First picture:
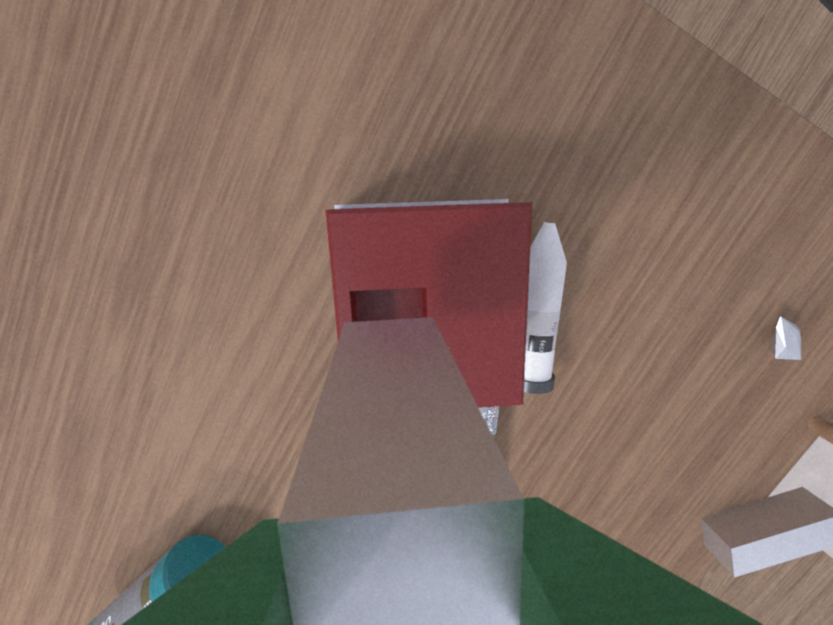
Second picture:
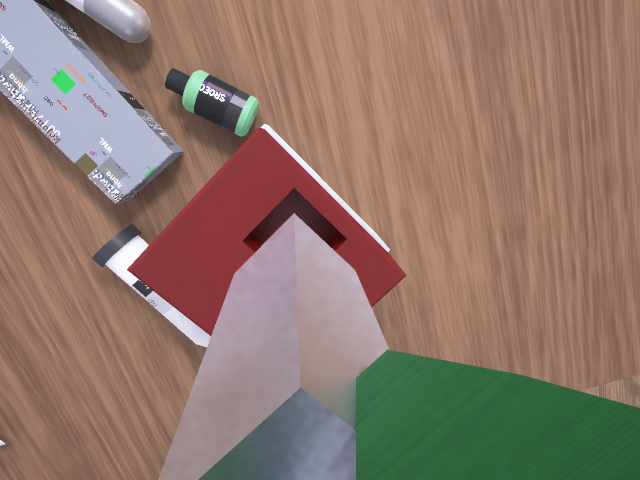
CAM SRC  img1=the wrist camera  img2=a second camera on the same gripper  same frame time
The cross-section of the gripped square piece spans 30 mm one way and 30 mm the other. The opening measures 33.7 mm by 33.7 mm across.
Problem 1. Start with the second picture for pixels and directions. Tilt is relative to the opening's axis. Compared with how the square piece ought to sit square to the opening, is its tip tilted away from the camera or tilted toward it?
Toward it
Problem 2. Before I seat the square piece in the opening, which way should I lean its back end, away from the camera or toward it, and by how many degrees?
Toward the camera, by 2 degrees.
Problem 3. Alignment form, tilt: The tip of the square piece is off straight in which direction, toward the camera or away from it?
The tip is off straight by 2° toward the camera.
